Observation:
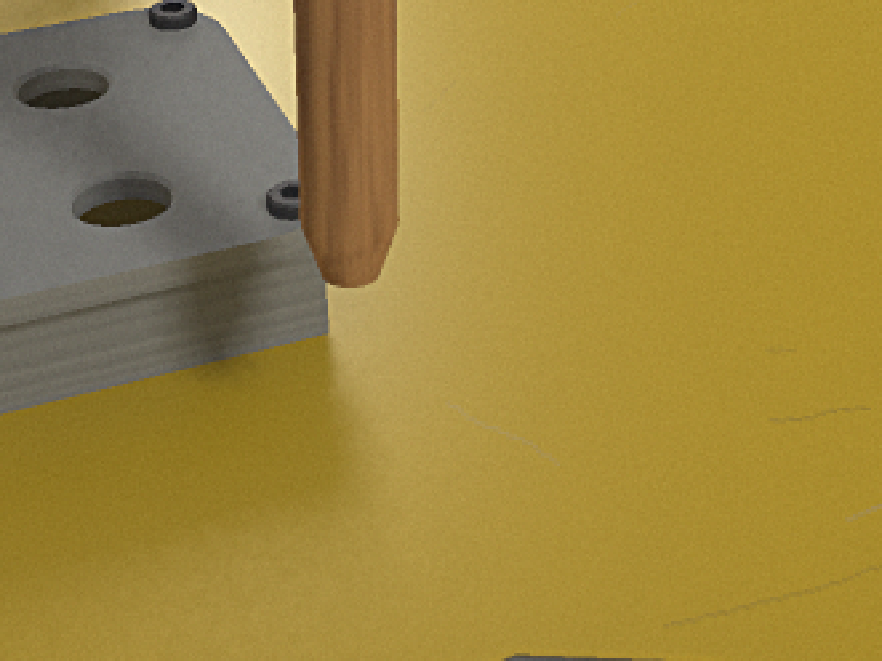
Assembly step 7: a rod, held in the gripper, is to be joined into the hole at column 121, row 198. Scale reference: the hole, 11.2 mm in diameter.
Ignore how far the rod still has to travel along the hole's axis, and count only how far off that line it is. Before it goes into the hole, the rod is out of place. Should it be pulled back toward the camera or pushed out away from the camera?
Pushed out
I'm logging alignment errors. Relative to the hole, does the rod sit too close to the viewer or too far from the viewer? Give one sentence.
It sits too close to the viewer.
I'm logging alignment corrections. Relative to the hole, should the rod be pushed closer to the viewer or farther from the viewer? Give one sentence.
It should be pushed farther from the viewer.
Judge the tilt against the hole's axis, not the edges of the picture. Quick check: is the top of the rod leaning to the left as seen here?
No.
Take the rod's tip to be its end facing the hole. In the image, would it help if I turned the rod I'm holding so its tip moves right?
Yes
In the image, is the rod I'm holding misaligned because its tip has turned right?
No
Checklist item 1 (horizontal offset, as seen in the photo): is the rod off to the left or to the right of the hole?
Right
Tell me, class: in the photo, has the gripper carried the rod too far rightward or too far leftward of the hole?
It has carried it too far rightward.
